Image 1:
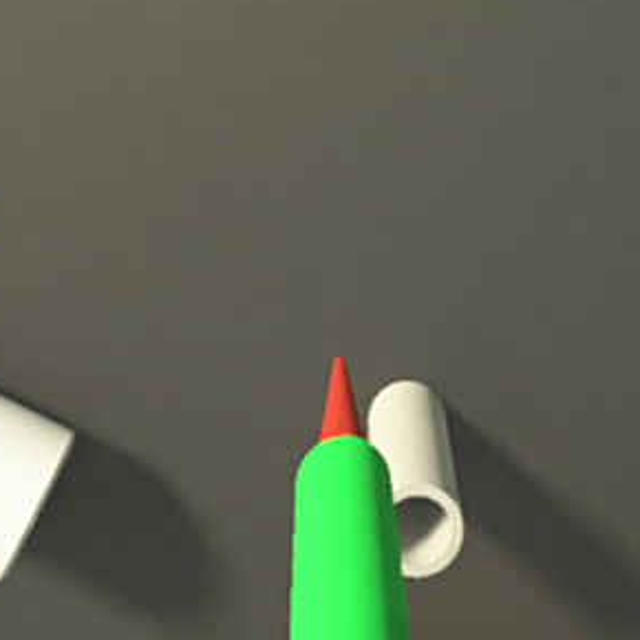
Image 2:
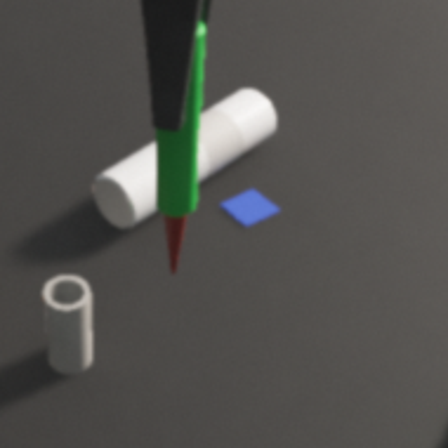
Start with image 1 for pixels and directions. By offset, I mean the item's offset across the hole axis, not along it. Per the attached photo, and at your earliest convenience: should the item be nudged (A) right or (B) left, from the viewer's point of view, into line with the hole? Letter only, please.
A
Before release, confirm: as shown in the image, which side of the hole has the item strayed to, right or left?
Left
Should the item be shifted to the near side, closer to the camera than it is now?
No
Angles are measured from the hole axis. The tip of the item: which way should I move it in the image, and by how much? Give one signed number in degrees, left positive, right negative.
-2°
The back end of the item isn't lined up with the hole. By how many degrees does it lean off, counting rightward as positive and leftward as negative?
+2°
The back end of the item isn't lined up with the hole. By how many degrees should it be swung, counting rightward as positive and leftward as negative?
-2°
